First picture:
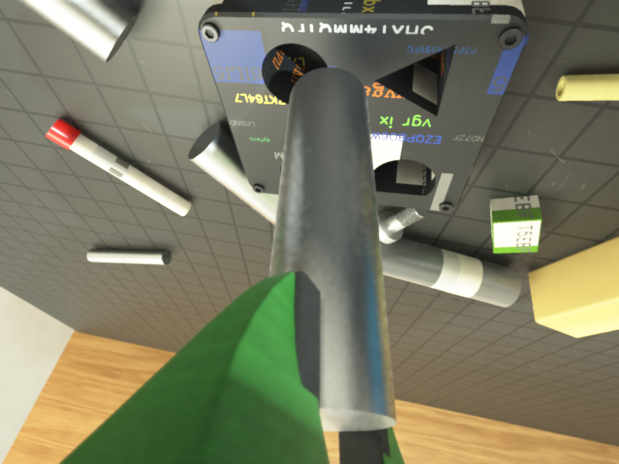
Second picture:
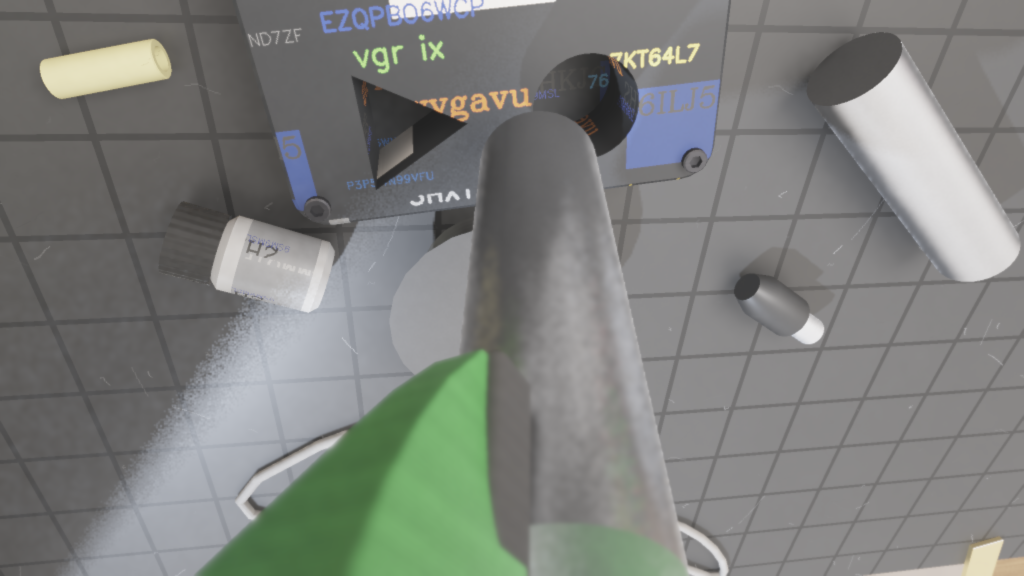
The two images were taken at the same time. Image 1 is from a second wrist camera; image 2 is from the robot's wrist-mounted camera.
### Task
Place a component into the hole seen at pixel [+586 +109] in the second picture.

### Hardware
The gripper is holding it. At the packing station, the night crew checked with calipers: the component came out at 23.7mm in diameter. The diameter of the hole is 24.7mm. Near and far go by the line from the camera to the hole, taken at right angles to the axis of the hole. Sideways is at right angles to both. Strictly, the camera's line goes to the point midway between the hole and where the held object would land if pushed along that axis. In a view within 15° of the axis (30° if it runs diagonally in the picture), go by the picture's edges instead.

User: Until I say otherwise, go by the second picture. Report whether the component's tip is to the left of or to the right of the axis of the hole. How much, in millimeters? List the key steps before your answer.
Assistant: Tip at [538, 166], hole at [586, 109]
Gap along the axis ≈ 18.2 mm
Pushed straight in, it lands at [524, 134]
Its miss has a component of 66.4 px left
Scale that way ≈ 4.48 px/mm
Offset = 66.4 / 4.48 = 14.8 mm
Final answer: 14.8 mm left
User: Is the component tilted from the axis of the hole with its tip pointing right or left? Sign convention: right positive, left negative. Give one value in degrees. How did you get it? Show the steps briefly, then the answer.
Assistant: Tip at [538, 166]
50 mm back along its center line: [546, 330]
If it were straight, that would be at [601, 313]
The difference has a component of 55.6 px left
At about 7.15 px/mm, that's 55.6 / 7.15 = 7.8 mm
Its back end leans asin(7.8 / 50) = 9° that way, so its tip points right
Final answer: 9
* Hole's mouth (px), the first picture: [295, 77]
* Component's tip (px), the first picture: [328, 103]
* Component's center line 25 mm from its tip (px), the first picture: [327, 160]
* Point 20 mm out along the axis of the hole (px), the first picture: [283, 115]
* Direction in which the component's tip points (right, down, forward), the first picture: [0.04, -0.81, 0.59]
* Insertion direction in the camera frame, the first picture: [0.19, -0.83, 0.53]
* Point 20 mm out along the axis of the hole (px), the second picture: [610, 142]
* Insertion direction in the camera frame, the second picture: [-0.14, -0.55, 0.83]
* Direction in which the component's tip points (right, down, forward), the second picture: [0.01, -0.60, 0.80]
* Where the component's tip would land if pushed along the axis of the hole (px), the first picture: [337, 68]
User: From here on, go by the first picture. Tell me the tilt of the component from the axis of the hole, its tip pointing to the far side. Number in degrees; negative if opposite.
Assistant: 5
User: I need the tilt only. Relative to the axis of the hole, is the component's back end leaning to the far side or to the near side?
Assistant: Near side
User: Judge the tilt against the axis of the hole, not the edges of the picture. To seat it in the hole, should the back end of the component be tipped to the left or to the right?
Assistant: left
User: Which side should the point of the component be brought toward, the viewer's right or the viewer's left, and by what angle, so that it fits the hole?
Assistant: The viewer's right, 8°
